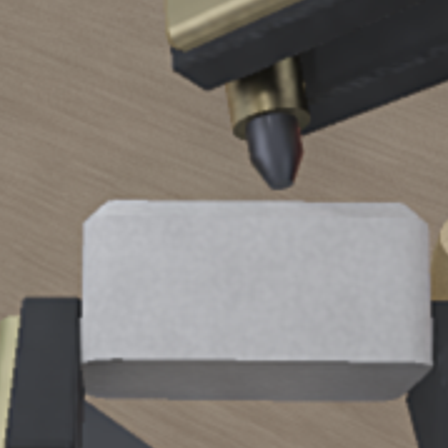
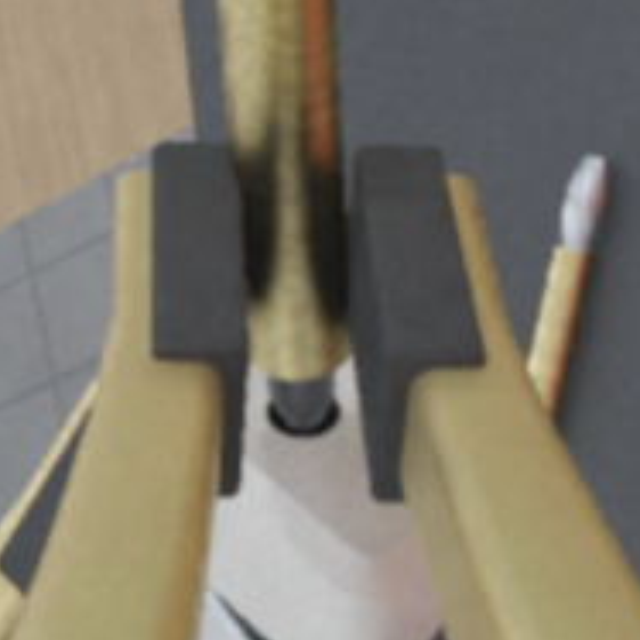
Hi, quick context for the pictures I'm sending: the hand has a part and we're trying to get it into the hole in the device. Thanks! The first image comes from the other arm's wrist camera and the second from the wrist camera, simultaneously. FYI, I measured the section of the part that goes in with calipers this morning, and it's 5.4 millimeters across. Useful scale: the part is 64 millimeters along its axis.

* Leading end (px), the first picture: (281, 185)
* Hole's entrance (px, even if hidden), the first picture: (251, 221)
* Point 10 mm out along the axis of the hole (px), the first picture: (250, 127)
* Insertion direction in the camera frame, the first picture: [-0.02, 0.98, -0.19]
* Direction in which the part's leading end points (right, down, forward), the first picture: [0.12, 0.96, -0.26]
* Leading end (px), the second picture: (304, 419)
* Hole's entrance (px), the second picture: (303, 411)
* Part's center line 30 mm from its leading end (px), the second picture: (281, 70)
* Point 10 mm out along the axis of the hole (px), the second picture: (301, 318)
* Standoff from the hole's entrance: 0.30 cm
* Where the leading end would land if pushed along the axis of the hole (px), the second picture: (304, 446)
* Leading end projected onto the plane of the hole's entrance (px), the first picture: (282, 214)
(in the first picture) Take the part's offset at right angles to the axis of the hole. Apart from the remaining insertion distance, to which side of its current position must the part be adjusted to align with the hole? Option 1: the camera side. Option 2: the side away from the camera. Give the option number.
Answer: 2
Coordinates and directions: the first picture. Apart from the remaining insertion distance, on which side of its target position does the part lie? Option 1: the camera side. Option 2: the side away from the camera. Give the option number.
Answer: 1
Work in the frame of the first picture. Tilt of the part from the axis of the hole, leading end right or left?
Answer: Right
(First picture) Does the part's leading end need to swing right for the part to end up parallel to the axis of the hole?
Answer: No
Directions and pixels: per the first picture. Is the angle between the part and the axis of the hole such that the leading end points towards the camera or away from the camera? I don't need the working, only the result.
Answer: Towards
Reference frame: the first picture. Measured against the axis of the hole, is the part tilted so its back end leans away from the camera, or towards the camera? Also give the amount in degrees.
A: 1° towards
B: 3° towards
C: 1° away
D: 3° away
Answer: D
